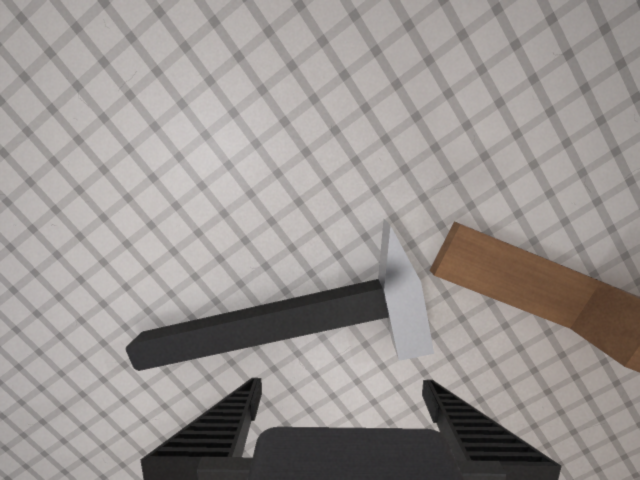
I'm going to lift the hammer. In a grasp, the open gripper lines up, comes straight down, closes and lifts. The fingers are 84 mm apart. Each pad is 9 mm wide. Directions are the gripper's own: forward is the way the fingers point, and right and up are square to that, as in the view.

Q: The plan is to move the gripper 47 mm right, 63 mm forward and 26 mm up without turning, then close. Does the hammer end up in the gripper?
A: No.
